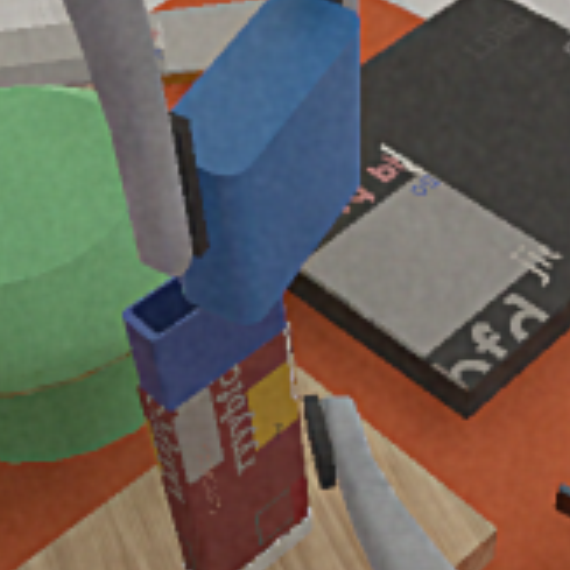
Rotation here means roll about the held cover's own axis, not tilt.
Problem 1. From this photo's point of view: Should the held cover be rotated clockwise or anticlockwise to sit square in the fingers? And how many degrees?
0 deg
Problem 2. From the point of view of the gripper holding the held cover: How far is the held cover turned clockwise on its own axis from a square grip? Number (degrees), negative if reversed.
0
